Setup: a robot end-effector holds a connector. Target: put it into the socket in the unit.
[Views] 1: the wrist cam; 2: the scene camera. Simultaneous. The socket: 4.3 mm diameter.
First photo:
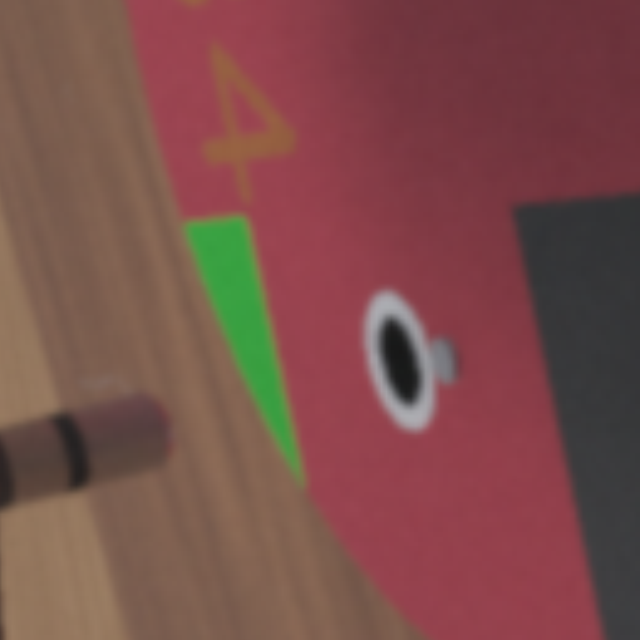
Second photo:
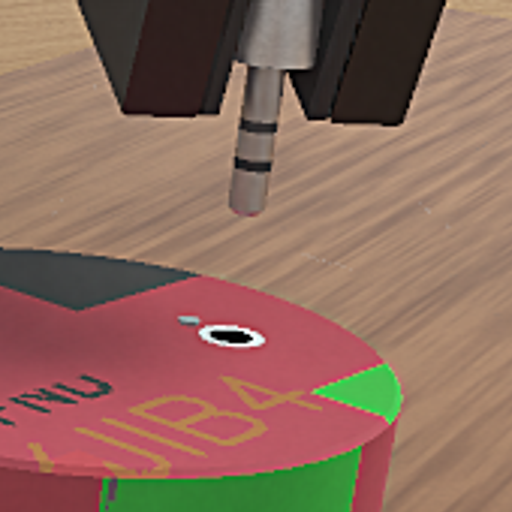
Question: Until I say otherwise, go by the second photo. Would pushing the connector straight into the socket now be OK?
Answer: Yes. It's lined up and straight, so slide it straight in.
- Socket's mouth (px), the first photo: [400, 361]
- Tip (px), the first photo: [161, 427]
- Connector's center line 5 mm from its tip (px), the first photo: [55, 454]
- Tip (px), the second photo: [245, 212]
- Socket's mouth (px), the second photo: [231, 336]
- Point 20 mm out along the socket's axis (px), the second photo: [262, 125]
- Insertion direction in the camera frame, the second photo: [-0.08, 0.88, 0.46]
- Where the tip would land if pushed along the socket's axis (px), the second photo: [227, 335]
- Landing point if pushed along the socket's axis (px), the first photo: [406, 364]
